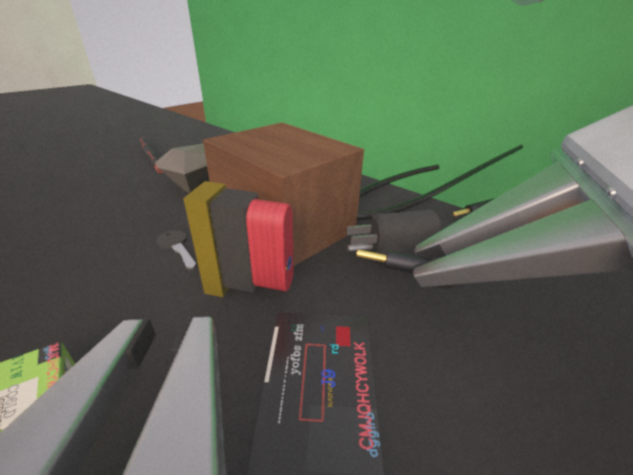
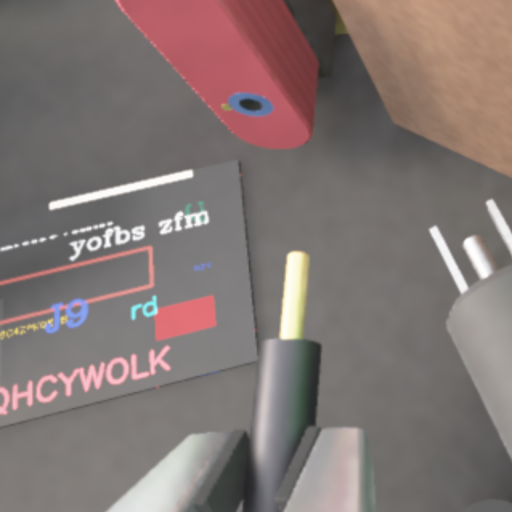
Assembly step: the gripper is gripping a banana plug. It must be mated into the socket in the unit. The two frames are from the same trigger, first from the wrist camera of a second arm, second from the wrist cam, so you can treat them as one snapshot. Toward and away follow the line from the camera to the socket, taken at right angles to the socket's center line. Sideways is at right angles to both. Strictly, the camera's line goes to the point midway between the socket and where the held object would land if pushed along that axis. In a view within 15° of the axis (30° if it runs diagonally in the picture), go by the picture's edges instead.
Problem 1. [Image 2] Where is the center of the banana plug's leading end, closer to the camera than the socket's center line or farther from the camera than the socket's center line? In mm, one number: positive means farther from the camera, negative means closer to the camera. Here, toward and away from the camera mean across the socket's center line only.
-11
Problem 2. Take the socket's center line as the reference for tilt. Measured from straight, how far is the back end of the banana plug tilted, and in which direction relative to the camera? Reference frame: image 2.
3°, away from the camera
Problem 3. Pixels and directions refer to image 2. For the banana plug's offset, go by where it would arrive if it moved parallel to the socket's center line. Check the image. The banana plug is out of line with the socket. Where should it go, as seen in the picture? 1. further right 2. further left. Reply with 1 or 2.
2
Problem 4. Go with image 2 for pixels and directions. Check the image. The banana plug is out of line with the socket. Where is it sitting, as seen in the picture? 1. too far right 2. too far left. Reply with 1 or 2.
1
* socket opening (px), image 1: (289, 263)
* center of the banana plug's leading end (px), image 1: (356, 252)
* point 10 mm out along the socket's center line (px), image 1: (305, 265)
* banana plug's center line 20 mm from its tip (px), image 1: (389, 259)
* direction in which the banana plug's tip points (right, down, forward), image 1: [-0.96, -0.20, 0.18]
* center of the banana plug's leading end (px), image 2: (299, 253)
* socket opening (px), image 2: (250, 104)
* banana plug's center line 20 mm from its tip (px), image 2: (290, 355)
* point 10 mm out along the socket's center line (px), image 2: (246, 144)
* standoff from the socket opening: 38 mm
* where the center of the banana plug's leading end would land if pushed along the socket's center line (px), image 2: (313, 87)
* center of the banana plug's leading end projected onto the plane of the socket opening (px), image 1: (296, 243)
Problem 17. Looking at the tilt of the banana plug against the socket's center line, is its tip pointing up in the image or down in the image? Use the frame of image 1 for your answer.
up
